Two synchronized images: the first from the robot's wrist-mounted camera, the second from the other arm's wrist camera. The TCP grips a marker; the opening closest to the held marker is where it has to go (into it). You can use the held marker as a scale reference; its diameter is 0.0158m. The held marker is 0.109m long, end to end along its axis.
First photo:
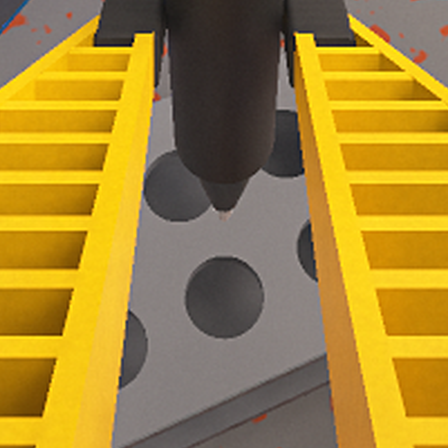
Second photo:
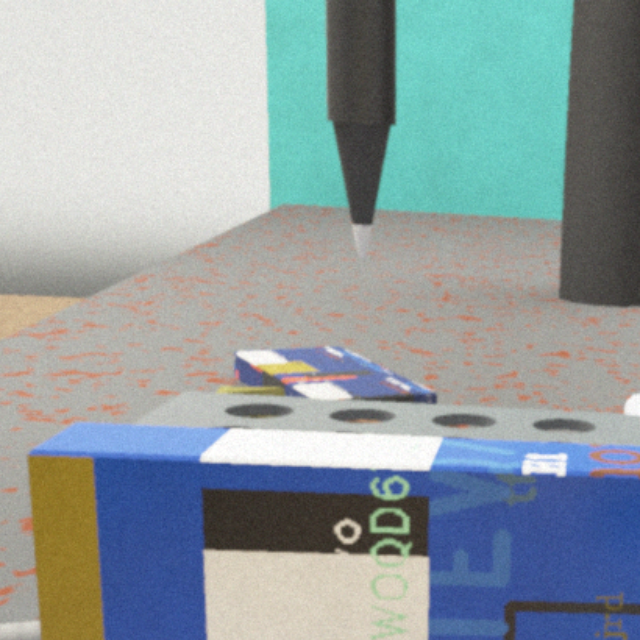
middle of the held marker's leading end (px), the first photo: (224,217)
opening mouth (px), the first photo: (224,296)
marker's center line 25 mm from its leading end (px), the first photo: (224,154)
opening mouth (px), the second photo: (362,415)
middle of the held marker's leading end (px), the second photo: (362,257)
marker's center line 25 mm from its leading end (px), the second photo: (361,151)
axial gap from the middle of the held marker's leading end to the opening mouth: 39.7 mm
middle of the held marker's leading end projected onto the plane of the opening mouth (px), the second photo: (363,415)
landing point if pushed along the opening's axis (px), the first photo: (224,296)
